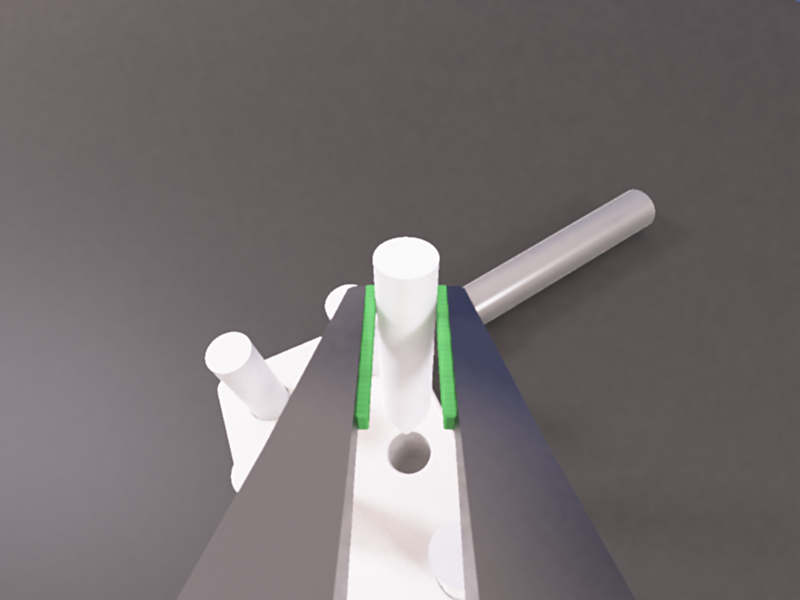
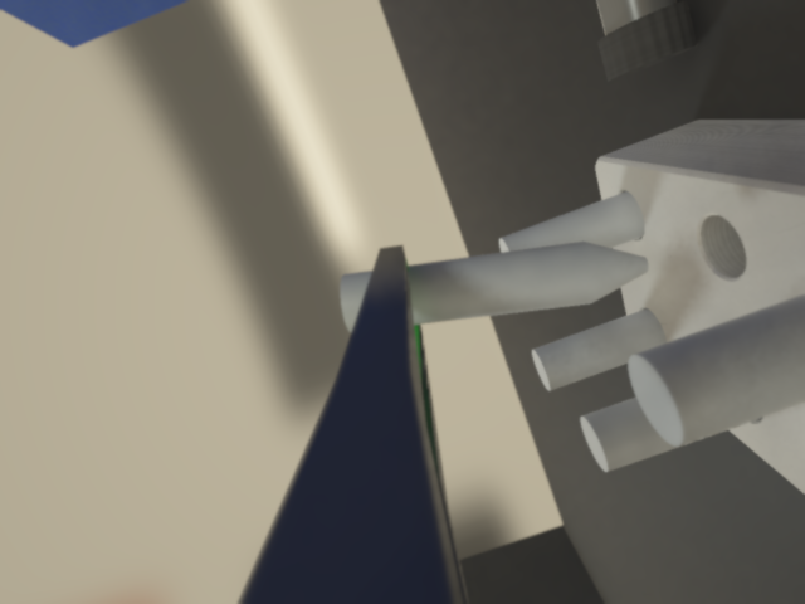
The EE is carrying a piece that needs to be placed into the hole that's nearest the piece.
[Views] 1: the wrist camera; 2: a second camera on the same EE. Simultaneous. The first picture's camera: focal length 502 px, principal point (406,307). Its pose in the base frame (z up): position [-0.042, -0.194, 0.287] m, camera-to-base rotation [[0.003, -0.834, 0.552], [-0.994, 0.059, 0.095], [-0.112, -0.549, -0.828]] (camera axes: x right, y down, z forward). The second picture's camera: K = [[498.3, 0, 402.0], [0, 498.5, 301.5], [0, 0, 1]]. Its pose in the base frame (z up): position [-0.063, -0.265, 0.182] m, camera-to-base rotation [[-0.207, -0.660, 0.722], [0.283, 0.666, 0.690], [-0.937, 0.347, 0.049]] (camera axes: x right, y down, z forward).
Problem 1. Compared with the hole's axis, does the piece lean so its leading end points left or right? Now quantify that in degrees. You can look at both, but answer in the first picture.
left, 10°

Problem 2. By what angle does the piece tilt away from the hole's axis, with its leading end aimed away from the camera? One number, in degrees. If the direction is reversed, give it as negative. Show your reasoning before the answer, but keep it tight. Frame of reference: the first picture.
Leading end at (406,428)
50 mm back along its center line: (406,320)
If it were straight, that would be at (382,356)
The difference has a component of 28.9 px away from the camera
At about 3.5 px/mm, that's 28.9 / 3.5 = 8.3 mm
Its rear end leans asin(8.3 / 50) = 10° that way, so its leading end points towards the camera
Answer: -10

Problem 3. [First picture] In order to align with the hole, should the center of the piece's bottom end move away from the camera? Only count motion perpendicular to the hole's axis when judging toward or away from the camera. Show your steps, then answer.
The first picture: leading end at (406,428), hole at (409,451)
The second picture: leading end at (645,264), hole at (720,247)
Let g be the gap along the axis, d the offset away from the first picture's camera, and s the offset to the right in the first picture
s ≈ 1.4 mm
In the first picture it looks 6.9 mm out along the axis: 0.32 g + 0.95 d - 0.01 s = 6.9
In the second picture it looks 14.6 mm out along the axis: 0.87 g + 0.42 d - 0.26 s = 14.6
Solving: g = 16.3 mm, d = 1.8 mm
Answer: no

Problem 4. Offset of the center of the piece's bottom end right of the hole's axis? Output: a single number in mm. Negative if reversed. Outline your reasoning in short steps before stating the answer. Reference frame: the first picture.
Leading end at (406,428), hole at (409,451)
Gap along the axis ≈ 16.3 mm
Pushed straight in, it lands at (411,445)
Its miss has a component of 4.0 px right
Scale that way ≈ 2.89 px/mm
Offset = 4.0 / 2.89 = 1.4 mm
Answer: 1.4
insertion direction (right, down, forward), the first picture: [0.11, 0.55, 0.83]
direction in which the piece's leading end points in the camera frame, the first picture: [0.00, 0.71, 0.70]
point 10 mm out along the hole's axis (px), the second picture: (677,263)
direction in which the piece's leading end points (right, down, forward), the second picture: [0.98, -0.13, -0.12]
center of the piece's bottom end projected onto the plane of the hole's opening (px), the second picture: (714,239)

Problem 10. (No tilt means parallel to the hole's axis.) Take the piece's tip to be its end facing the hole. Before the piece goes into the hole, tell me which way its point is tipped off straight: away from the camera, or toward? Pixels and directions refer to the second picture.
Toward

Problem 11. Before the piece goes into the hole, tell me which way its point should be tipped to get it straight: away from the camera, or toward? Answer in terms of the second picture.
Away
